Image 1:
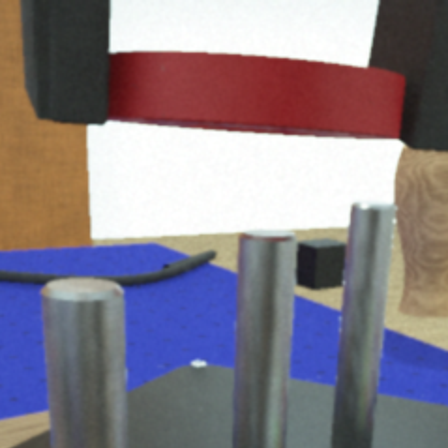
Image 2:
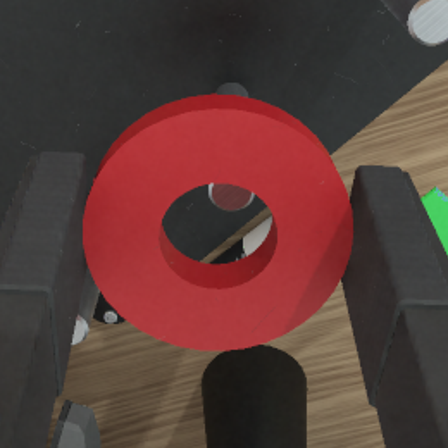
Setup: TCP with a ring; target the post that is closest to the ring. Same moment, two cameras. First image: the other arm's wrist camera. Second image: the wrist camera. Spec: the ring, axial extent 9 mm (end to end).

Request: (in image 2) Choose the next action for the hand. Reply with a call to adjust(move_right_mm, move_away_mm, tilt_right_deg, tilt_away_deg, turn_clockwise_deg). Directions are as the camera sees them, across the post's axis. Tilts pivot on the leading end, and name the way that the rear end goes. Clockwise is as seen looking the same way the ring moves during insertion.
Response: adjust(3.0, 3.5, -3, 4, 0)
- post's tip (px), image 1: (267, 232)
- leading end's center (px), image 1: (248, 130)
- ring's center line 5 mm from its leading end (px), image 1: (250, 98)
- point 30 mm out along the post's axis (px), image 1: (275, 38)
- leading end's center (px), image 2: (216, 215)
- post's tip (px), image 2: (231, 192)
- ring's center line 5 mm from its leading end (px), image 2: (217, 226)
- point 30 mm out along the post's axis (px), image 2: (231, 270)
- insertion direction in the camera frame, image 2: [0.03, -0.39, 0.92]
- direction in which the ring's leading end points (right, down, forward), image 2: [-0.02, -0.33, 0.95]
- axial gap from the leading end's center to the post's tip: 16.1 mm
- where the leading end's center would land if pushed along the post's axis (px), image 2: (218, 178)
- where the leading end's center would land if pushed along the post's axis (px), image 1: (245, 229)
